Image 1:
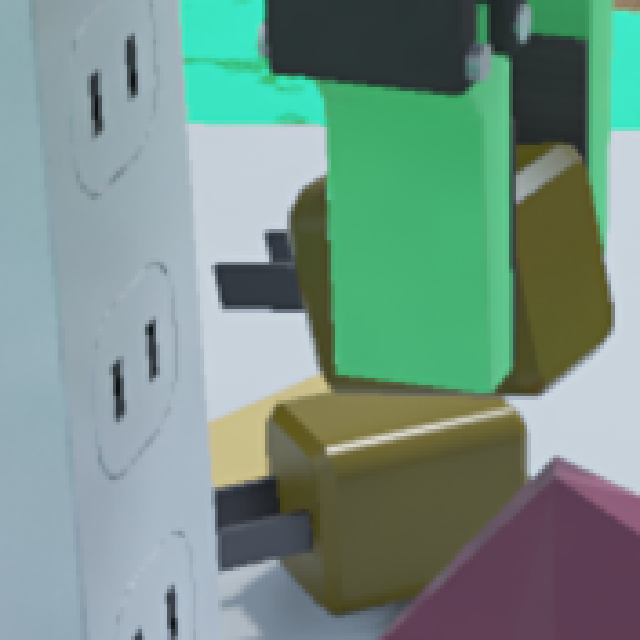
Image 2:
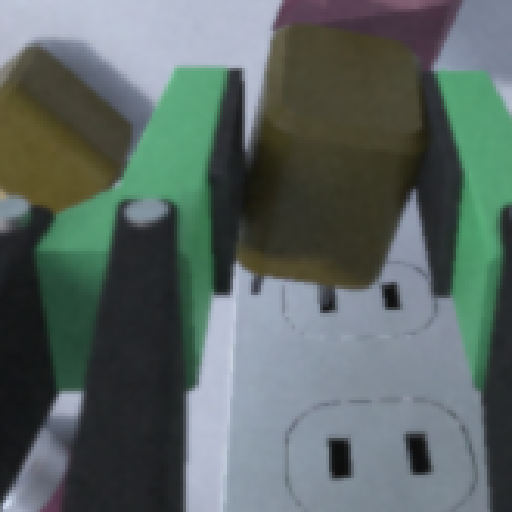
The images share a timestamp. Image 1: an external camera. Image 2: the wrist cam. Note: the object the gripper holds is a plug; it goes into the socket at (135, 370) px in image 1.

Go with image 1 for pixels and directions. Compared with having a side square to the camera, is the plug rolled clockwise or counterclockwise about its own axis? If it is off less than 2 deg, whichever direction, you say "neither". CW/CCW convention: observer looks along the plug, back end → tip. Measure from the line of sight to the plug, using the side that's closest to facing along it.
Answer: counterclockwise
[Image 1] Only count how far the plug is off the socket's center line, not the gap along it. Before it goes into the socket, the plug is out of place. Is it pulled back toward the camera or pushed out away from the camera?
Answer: Pushed out
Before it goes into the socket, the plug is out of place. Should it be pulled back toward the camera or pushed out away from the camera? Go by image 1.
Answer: Pulled back
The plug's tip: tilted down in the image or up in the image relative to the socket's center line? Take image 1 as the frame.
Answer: down
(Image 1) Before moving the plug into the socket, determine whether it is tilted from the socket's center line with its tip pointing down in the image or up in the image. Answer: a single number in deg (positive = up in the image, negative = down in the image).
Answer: -4
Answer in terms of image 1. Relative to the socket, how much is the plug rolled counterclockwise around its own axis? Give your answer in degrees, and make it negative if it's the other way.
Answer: -2
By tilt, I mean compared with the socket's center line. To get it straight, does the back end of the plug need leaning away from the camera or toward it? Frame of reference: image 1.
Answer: Away from the camera
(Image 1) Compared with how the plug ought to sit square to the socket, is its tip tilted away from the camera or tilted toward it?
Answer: Away from the camera
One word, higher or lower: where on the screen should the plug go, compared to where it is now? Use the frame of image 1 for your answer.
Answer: lower
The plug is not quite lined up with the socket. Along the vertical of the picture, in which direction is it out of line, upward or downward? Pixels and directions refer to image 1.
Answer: Upward
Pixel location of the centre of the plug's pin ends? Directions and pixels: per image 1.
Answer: (243, 269)
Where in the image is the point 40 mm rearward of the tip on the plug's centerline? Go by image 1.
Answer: (503, 270)
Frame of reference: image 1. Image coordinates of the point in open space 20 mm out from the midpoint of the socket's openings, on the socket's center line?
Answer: (281, 385)
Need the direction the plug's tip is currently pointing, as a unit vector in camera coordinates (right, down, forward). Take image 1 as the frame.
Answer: [-0.89, -0.04, 0.45]
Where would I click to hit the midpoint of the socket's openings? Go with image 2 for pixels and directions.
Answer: (359, 297)
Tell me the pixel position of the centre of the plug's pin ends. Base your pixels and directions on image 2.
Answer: (289, 288)
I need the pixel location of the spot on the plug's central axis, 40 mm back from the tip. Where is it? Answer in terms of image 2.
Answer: (338, 120)
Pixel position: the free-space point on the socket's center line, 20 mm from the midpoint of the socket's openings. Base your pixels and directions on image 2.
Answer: (360, 213)
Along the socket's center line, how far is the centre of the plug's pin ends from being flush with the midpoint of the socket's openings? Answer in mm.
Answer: 11 mm
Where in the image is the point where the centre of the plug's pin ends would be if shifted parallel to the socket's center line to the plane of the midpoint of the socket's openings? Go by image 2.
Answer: (291, 332)
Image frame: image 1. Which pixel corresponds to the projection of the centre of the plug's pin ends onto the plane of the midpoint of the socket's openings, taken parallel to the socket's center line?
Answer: (167, 262)
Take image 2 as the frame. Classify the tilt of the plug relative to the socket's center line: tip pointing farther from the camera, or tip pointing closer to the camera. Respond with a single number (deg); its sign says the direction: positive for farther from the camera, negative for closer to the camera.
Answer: 10
